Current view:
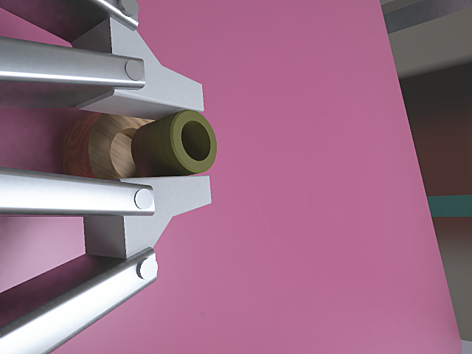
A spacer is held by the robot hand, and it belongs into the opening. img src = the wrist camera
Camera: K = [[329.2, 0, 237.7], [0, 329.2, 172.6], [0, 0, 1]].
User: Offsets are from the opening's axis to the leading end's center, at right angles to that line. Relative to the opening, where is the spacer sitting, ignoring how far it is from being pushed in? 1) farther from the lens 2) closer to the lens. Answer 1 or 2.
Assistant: 2
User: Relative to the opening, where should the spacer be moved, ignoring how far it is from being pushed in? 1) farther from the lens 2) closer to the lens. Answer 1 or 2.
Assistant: 1
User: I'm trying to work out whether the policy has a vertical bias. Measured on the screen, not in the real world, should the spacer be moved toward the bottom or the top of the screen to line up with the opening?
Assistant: Top
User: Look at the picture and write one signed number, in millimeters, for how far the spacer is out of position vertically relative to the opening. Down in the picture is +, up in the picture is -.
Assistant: +0.6 mm
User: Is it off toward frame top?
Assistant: No
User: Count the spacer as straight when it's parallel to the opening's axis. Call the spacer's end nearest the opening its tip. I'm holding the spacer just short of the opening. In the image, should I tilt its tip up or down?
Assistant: Up
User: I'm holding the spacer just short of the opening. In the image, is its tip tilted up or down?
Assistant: Down
